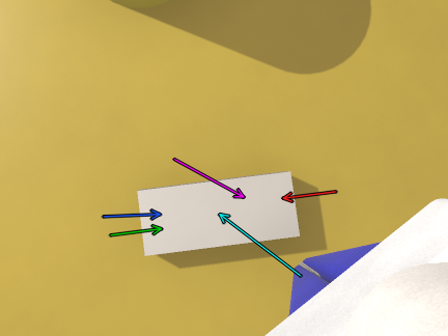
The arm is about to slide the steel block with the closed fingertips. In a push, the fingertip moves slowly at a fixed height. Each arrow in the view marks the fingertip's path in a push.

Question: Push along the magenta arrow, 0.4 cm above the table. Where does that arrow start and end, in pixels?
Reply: From (174, 159) to (243, 196)

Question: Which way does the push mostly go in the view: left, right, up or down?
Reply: right

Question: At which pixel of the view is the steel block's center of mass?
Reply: (216, 212)

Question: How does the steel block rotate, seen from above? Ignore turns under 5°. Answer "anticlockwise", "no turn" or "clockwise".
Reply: clockwise
